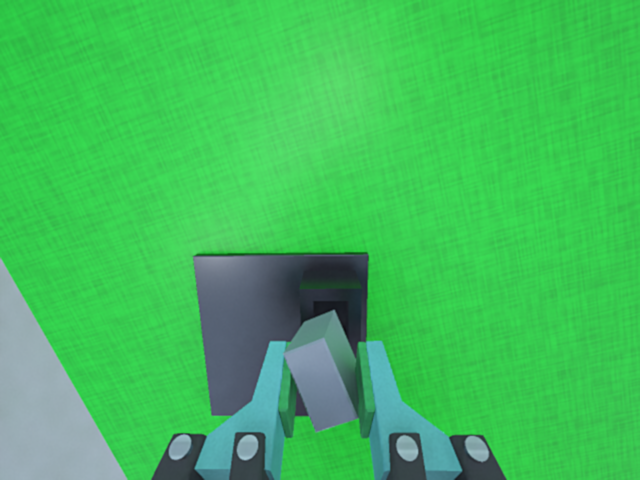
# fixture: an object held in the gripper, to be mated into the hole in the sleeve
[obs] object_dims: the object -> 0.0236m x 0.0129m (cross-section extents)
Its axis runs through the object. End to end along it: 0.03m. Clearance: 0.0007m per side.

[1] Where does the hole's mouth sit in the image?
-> [330, 329]
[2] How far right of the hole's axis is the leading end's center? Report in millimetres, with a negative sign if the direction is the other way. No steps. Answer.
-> 0.1
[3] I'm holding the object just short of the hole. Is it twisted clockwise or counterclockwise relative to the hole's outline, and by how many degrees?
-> Counterclockwise, 24 degrees.
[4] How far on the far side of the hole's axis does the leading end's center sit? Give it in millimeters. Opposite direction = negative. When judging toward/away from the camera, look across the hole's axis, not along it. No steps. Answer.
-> 2.6
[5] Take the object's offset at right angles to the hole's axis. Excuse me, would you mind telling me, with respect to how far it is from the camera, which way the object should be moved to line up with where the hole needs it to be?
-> Nearer the camera
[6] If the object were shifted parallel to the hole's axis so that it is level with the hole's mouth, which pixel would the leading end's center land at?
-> [331, 335]
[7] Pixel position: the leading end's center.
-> [331, 343]
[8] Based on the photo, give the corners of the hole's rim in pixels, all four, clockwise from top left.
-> [312, 300], [348, 300], [348, 356], [313, 356]
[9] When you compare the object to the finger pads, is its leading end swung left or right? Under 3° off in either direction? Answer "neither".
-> right
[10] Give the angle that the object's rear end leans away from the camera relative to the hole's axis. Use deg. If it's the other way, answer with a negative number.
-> -12
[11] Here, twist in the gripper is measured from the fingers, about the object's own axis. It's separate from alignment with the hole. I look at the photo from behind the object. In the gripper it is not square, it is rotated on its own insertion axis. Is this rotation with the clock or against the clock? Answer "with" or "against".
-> against
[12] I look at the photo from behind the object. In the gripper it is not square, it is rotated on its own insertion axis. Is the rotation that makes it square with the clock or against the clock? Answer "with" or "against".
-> with
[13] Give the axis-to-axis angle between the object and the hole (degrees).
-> 14°
